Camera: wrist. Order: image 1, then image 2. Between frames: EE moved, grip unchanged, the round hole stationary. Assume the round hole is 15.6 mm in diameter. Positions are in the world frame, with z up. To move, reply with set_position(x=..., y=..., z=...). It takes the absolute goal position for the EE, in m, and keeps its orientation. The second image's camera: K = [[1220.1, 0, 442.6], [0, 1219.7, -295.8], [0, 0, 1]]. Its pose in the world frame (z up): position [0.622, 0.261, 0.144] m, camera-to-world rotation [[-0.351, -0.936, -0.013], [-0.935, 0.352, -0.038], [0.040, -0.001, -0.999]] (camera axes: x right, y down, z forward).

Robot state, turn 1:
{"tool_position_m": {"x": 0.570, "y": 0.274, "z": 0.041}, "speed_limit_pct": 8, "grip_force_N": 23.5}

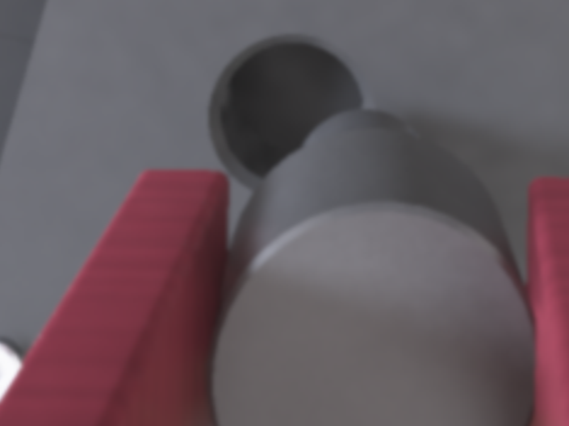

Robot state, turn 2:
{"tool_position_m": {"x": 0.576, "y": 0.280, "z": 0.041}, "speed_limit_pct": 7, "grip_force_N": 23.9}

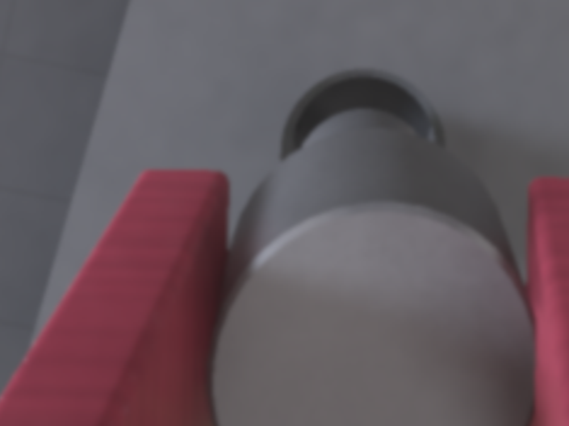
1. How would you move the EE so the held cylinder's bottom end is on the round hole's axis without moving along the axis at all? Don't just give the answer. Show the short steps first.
Now at {"x": 0.576, "y": 0.280, "z": 0.041}
Move by {"x": 0.001, "y": 0.000, "z": 0.000}
x: 0.576 + 0.001 = 0.577
y: 0.280 + 0.000 = 0.280
z: 0.041 + 0.000 = 0.041
Answer: set_position(x=0.577, y=0.280, z=0.041)
